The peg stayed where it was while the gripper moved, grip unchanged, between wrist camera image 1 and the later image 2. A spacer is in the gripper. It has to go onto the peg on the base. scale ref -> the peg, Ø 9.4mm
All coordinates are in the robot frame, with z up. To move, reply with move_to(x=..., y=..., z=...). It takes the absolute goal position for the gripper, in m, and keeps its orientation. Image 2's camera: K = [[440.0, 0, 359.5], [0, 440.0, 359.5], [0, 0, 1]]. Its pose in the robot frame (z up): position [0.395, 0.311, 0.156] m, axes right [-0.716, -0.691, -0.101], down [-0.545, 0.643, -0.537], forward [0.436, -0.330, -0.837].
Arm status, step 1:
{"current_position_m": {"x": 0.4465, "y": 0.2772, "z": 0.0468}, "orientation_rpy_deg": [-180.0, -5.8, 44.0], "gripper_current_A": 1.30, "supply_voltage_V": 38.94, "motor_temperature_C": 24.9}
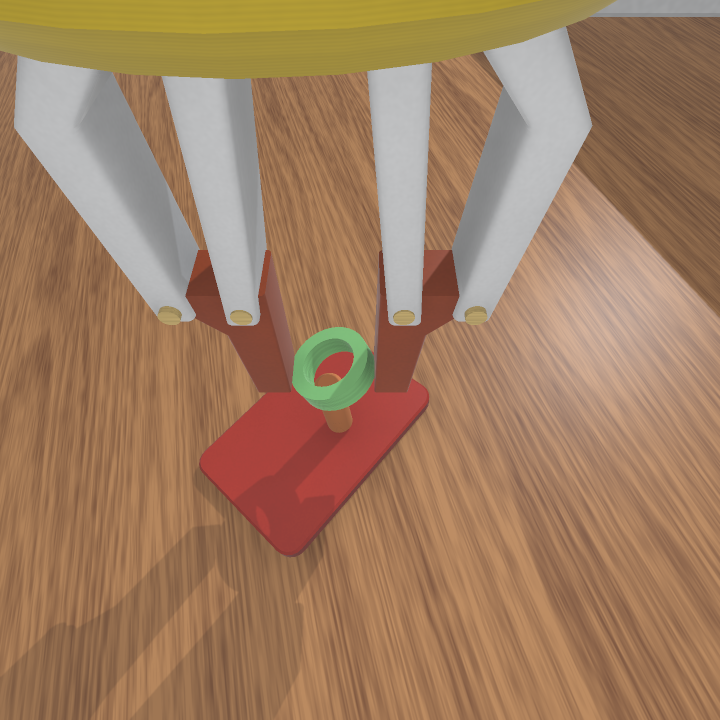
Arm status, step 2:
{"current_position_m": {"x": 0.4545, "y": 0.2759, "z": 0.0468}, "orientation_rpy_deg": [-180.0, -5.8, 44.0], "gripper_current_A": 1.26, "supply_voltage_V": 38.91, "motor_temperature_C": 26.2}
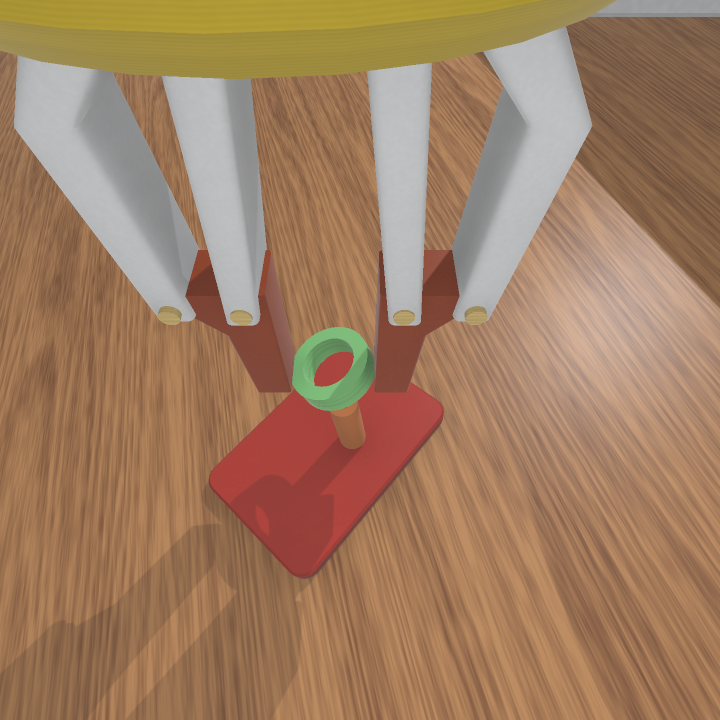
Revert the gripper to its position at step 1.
move_to(x=0.4465, y=0.2772, z=0.0468)
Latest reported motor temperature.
26.2 C
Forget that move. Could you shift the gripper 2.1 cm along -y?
move_to(x=0.4545, y=0.2549, z=0.0468)
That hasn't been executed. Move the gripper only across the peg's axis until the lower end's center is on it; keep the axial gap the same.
move_to(x=0.4508, y=0.2793, z=0.0468)
